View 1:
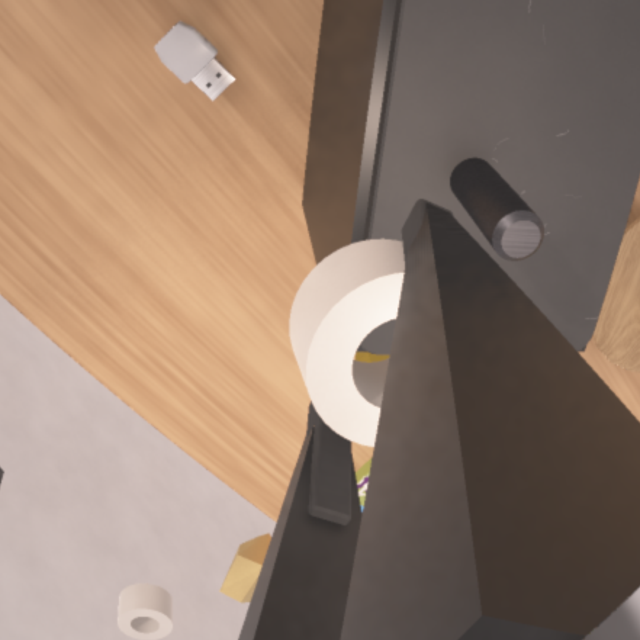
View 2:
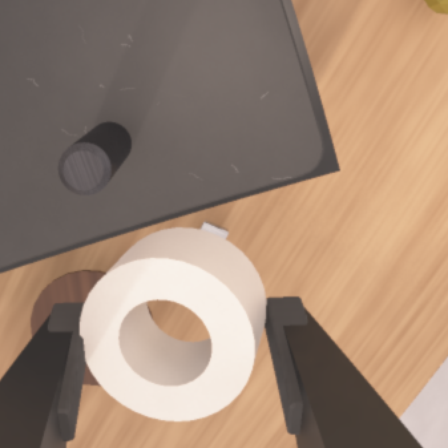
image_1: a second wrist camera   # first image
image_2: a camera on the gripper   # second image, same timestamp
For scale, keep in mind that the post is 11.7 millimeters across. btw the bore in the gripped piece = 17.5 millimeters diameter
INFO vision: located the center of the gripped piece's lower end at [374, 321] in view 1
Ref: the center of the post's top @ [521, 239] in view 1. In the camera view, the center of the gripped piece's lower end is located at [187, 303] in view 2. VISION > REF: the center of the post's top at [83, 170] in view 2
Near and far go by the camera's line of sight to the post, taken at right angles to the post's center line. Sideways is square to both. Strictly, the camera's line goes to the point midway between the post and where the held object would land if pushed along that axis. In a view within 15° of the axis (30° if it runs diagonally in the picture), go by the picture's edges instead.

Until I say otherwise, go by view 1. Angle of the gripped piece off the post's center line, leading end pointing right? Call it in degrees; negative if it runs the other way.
-8
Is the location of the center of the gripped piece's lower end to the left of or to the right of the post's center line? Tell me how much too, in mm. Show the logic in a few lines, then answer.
Leading end at [374, 321], post at [521, 239]
Gap along the axis ≈ 10.8 mm
Pushed straight on, it lands at [364, 293]
Its miss has a component of 163.4 px left
Scale that way ≈ 4.89 px/mm
Offset = 163.4 / 4.89 = 33.4 mm
Final answer: left, 33.4 mm
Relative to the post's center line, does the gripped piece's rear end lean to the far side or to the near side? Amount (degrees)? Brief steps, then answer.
If it were straight, the gripped piece would be seen about 33° from end-on
It's seen about 27° from end-on
Its rear end leans 33 - 27 = 6° to the near side, so its leading end points to the far side
Final answer: near side, 6°
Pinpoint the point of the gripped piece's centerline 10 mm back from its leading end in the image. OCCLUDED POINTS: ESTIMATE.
[388, 342]
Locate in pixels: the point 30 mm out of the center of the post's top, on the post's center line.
[580, 313]
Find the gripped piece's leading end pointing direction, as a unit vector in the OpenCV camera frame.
[-0.27, -0.37, 0.89]
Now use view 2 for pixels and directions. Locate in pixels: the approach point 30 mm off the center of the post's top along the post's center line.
[47, 207]
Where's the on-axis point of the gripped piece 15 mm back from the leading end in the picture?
[170, 334]
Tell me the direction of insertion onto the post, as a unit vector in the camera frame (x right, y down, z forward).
[0.05, -0.40, 0.92]
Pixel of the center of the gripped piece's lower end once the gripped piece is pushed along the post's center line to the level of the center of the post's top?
[190, 284]
